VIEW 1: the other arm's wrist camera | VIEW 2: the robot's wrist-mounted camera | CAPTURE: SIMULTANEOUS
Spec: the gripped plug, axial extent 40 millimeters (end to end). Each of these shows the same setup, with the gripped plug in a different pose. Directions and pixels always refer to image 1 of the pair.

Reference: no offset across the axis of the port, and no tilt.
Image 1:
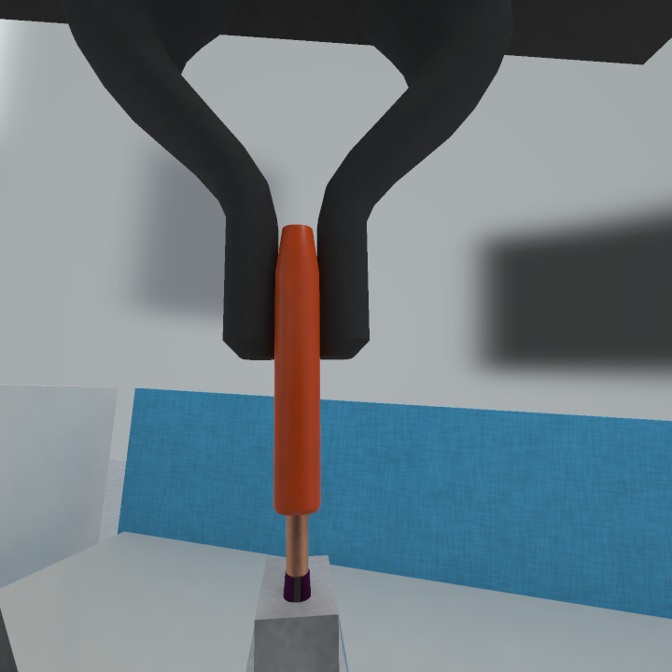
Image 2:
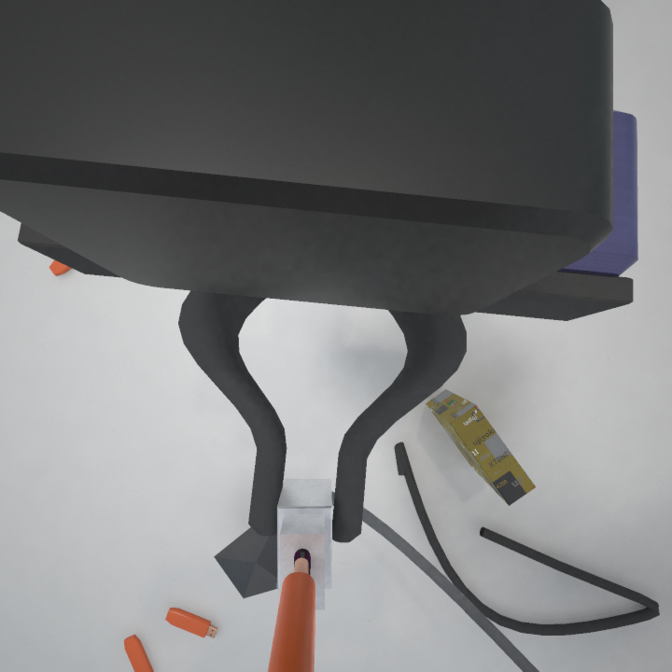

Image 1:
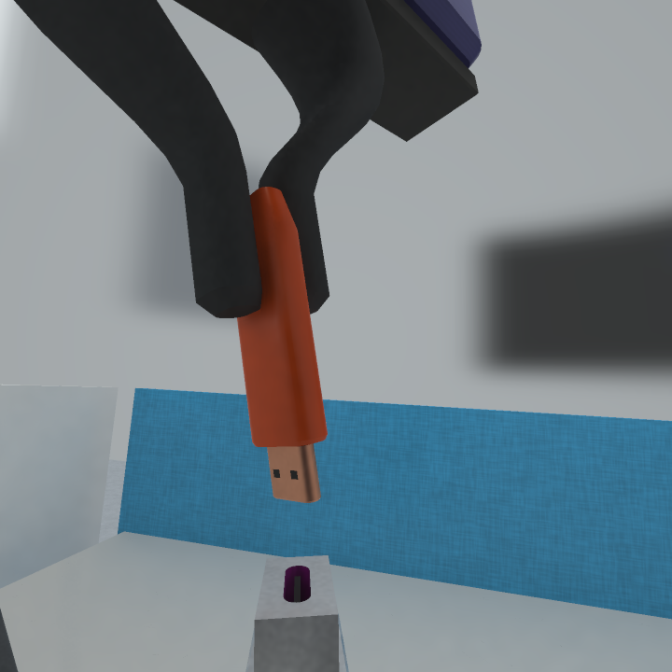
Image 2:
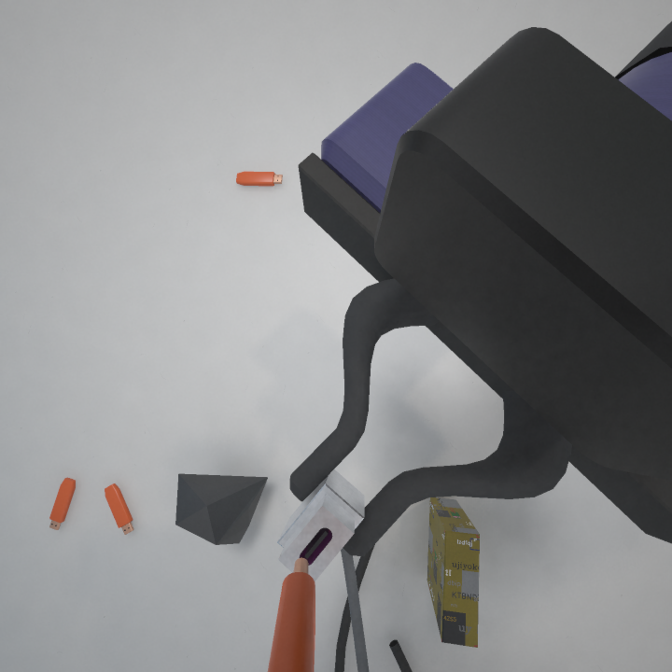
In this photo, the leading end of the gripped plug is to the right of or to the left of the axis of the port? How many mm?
0 mm
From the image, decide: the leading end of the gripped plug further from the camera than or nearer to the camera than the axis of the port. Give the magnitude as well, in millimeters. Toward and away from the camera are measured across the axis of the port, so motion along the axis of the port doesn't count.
Further, 2 mm
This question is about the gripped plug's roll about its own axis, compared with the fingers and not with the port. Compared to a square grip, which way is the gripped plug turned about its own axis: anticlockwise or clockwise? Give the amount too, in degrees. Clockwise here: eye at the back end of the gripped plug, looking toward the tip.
0 deg
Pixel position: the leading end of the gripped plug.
(296, 498)
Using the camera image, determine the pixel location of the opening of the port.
(297, 582)
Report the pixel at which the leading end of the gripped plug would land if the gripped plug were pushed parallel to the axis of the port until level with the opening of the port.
(296, 572)
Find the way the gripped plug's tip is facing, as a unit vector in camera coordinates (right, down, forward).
[0.15, 0.98, -0.12]

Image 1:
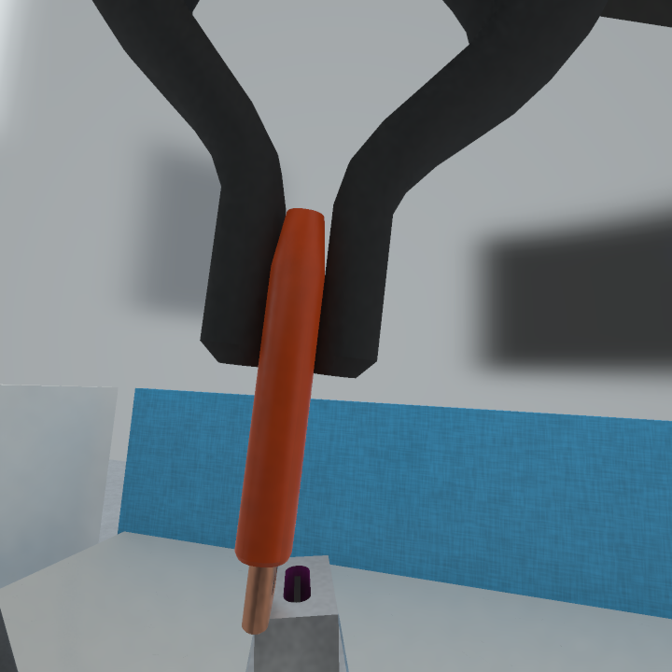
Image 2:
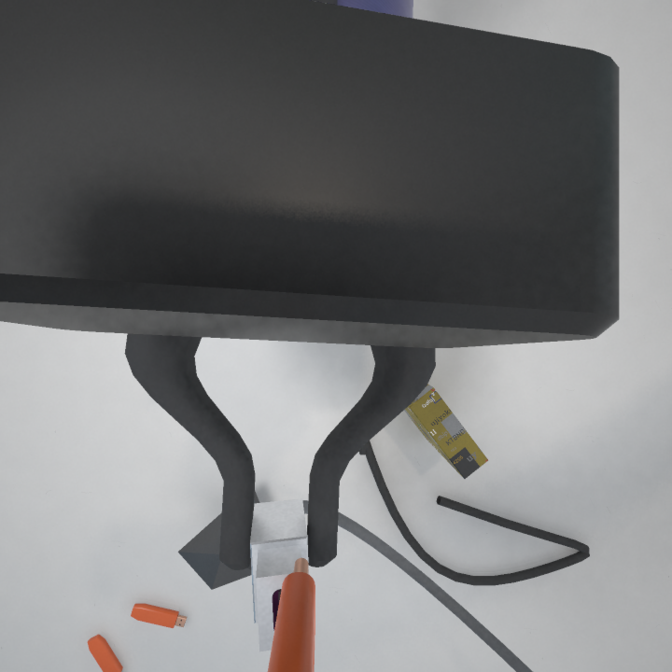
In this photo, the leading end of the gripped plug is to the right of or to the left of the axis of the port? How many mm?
Left, 4 mm
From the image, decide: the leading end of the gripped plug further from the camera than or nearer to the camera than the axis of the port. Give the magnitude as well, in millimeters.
Nearer, 6 mm
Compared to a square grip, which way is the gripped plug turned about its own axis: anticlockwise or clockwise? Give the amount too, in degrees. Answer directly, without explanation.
0 deg
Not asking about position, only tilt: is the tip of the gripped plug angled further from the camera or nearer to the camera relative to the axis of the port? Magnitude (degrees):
Further, 5 deg
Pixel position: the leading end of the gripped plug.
(259, 607)
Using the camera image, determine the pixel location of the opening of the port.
(297, 582)
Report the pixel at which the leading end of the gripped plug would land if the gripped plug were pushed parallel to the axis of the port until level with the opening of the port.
(259, 613)
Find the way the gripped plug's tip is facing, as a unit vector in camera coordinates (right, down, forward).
[-0.12, 0.99, -0.06]

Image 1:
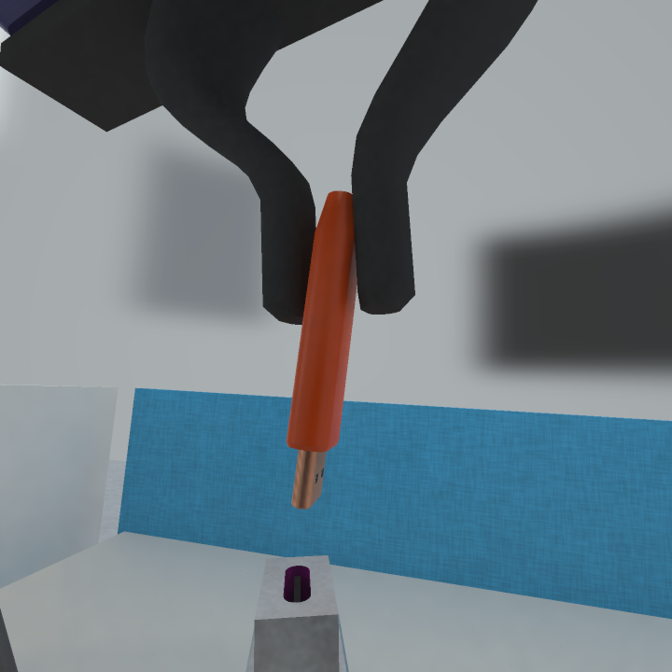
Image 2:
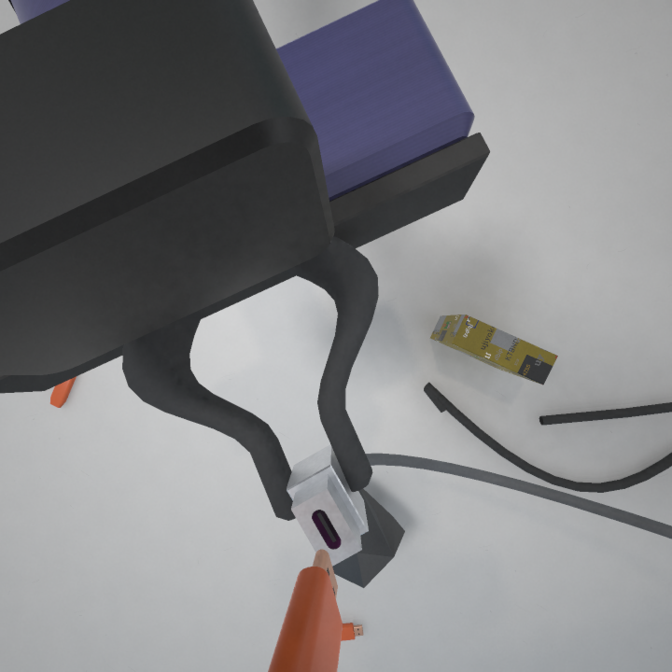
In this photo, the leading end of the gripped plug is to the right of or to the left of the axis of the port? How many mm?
Right, 1 mm
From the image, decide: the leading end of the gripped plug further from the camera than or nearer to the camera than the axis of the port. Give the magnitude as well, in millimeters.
Further, 3 mm
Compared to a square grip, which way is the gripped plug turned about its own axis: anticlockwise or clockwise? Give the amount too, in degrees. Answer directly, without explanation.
Anticlockwise, 16 deg
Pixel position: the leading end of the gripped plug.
(306, 500)
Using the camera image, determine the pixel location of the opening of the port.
(297, 582)
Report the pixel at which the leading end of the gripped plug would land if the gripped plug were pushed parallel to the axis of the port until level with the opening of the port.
(307, 571)
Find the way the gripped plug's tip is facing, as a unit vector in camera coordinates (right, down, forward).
[-0.12, 0.98, -0.14]
